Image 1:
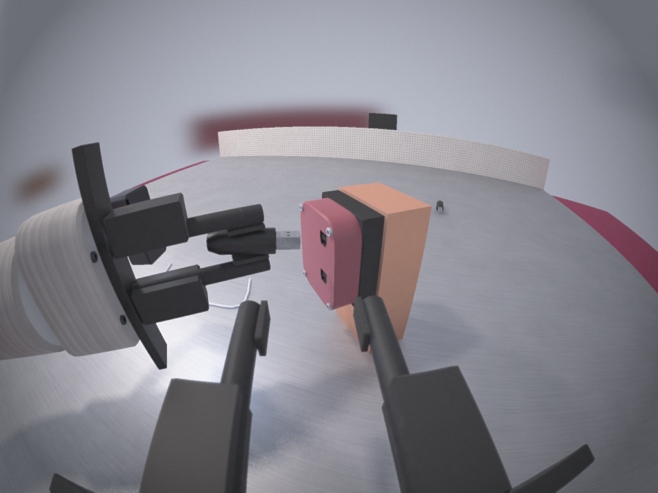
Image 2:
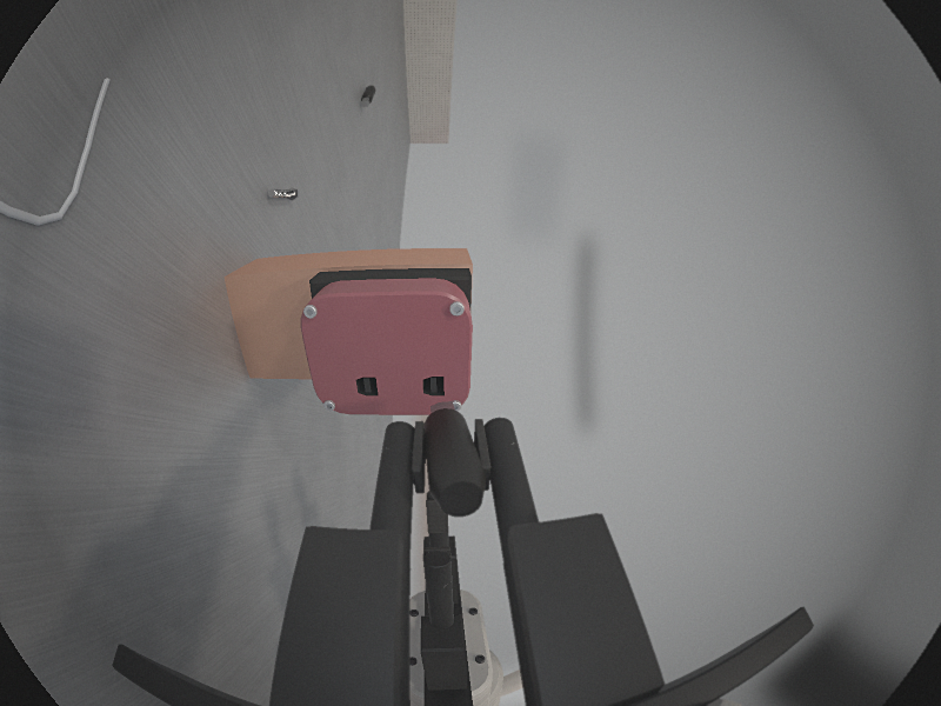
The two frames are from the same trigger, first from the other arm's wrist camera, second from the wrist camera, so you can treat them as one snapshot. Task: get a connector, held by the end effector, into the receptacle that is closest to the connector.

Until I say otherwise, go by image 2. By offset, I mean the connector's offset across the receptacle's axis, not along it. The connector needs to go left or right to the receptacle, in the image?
Left

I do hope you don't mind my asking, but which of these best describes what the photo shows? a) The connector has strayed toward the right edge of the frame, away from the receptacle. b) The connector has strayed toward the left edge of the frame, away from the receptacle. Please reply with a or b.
a

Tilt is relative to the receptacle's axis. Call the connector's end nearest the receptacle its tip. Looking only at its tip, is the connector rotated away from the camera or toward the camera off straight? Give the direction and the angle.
Away from the camera, 16°

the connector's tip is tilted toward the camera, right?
no

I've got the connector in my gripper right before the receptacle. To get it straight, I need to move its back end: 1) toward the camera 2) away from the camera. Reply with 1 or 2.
2

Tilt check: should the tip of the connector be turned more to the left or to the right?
right

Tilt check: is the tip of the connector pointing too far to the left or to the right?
left

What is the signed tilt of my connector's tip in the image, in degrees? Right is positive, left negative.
-4°

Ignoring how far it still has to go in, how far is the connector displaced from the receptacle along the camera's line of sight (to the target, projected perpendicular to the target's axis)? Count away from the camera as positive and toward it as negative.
+1.2 mm

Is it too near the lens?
No

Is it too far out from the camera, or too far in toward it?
Too far out from the camera, 1.2 mm.
